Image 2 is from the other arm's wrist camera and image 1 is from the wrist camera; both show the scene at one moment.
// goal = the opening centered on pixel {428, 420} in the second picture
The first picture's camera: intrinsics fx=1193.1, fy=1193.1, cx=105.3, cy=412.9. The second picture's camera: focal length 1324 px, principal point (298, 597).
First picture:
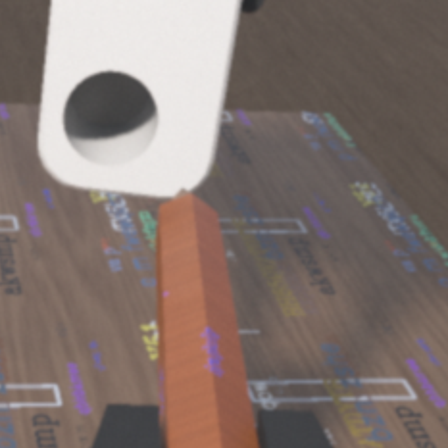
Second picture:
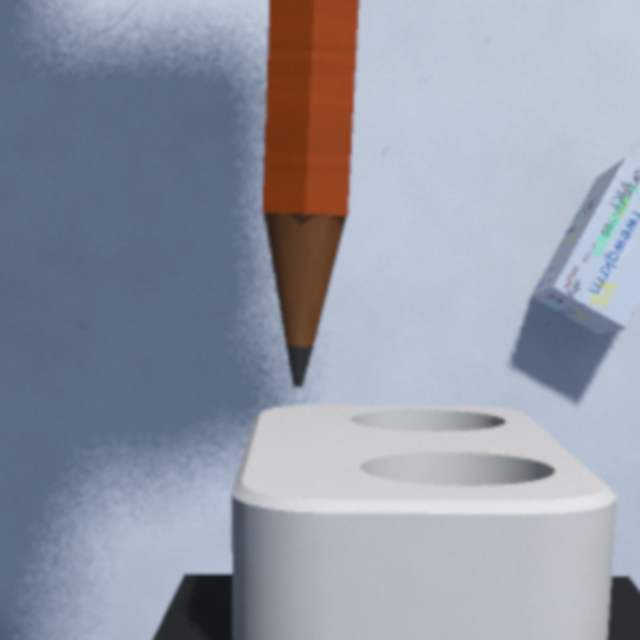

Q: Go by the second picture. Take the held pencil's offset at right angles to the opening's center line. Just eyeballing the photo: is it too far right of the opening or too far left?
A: It's too far left.
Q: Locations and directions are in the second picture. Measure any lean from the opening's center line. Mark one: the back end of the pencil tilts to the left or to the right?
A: right
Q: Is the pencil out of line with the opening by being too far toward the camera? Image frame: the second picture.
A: No
